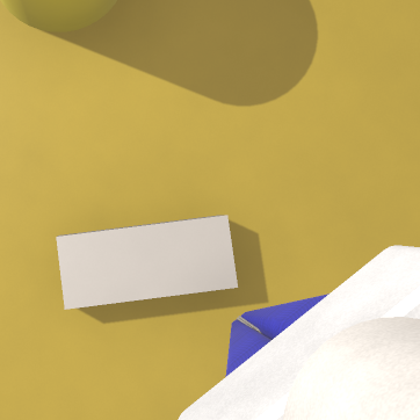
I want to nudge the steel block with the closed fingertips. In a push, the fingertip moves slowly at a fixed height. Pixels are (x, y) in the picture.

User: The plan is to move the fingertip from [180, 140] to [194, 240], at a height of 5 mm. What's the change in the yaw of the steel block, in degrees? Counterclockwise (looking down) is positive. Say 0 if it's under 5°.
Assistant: -21
